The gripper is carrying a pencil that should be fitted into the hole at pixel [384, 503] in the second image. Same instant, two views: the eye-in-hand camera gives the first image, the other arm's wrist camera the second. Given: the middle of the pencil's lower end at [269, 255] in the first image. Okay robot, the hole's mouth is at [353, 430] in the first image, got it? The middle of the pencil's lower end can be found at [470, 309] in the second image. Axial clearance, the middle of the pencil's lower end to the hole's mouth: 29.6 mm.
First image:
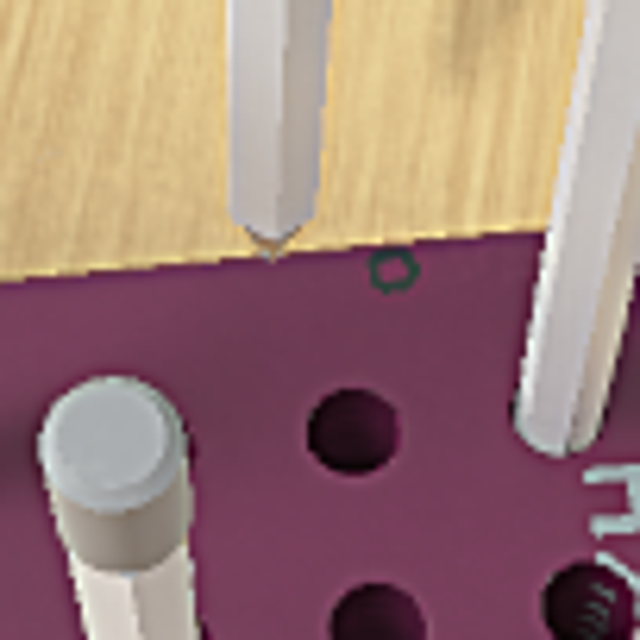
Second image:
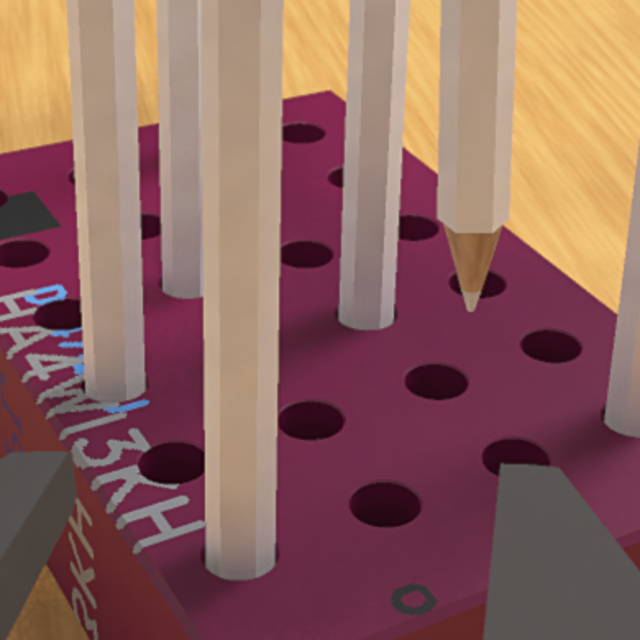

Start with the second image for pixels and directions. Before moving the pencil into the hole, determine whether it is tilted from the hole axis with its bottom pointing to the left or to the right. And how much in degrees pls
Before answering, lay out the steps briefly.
Bottom at [470, 309]
30 mm back along its center line: [477, 74]
If it were straight, that would be at [488, 77]
The difference has a component of 11.9 px to the left
At about 9.07 px/mm, that's 11.9 / 9.07 = 1.3 mm
Its tail end leans asin(1.3 / 30) = 2° that way, so its bottom points to the right
Final answer: Right, 2°
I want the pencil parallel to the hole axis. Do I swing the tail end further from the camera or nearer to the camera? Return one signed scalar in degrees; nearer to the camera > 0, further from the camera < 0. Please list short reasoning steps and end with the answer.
Bottom at [470, 309]
30 mm back along its center line: [477, 74]
If it were straight, that would be at [488, 77]
The difference has a component of 2.5 px further from the camera
At about 3.6 px/mm, that's 2.5 / 3.6 = 0.7 mm
Its tail end leans asin(0.7 / 30) = 1° that way, so its bottom points nearer to the camera
Final answer: +1
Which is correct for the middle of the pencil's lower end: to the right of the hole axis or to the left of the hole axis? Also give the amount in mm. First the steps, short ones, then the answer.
Bottom at [470, 309], hole at [384, 503]
Gap along the axis ≈ 29.6 mm
Pushed straight in, it lands at [455, 509]
Its miss has a component of 70.8 px to the right
Scale that way ≈ 7.9 px/mm
Offset = 70.8 / 7.9 = 9.0 mm
Final answer: Right, 9.0 mm
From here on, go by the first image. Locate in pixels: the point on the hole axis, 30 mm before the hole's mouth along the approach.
[358, 298]
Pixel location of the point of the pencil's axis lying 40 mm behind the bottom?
[277, 38]
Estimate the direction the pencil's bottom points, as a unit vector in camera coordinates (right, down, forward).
[-0.03, 0.40, 0.91]
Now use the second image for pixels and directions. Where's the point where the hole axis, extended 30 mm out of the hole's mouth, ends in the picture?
[395, 300]
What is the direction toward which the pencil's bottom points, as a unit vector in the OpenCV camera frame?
[-0.02, 0.91, 0.42]
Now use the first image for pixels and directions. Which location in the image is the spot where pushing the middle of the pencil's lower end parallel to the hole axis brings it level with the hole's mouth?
[273, 388]
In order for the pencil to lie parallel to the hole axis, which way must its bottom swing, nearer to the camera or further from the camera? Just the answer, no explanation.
Nearer
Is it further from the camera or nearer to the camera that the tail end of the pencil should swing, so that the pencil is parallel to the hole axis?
Further
